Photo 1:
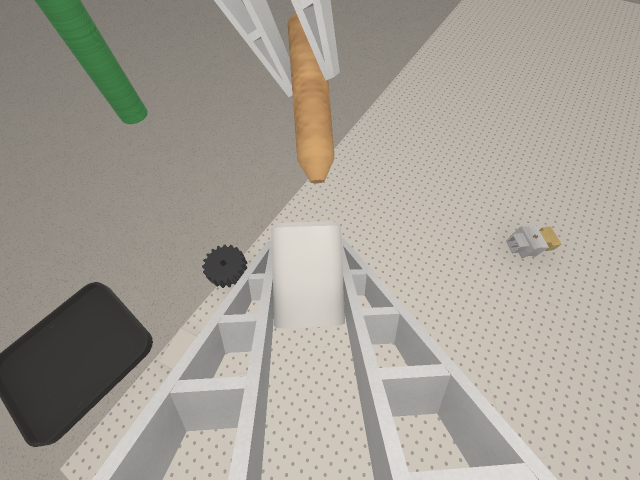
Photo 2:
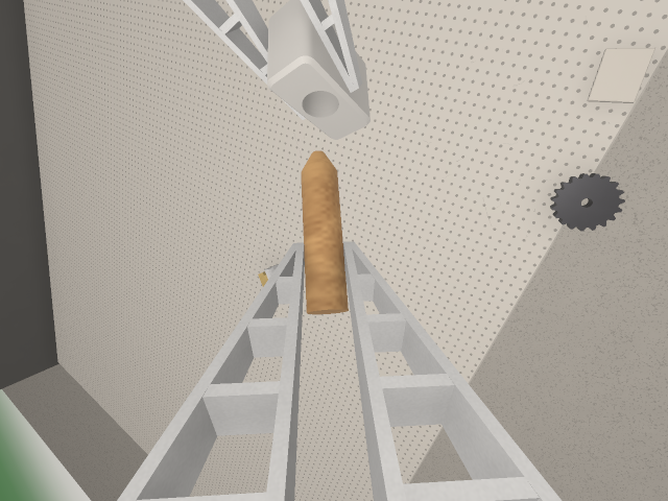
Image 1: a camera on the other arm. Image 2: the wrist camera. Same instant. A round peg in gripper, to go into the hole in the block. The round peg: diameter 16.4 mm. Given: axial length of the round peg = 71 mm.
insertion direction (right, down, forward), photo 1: [0.04, 1.00, -0.06]
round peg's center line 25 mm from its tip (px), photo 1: (313, 125)
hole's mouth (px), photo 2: (320, 104)
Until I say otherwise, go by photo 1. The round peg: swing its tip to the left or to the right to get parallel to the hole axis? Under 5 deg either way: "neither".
neither
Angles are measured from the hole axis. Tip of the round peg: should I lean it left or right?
Left.
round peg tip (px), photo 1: (317, 181)
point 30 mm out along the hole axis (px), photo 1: (302, 157)
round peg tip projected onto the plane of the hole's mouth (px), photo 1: (319, 228)
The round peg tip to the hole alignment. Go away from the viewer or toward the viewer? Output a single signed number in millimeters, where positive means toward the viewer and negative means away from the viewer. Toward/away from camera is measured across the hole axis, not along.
5.2
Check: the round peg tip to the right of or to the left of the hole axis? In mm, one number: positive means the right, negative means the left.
6.0
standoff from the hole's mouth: 20.7 mm
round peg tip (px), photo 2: (318, 154)
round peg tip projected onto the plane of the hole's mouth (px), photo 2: (317, 116)
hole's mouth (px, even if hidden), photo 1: (305, 228)
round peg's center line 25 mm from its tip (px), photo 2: (321, 204)
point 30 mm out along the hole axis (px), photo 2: (322, 163)
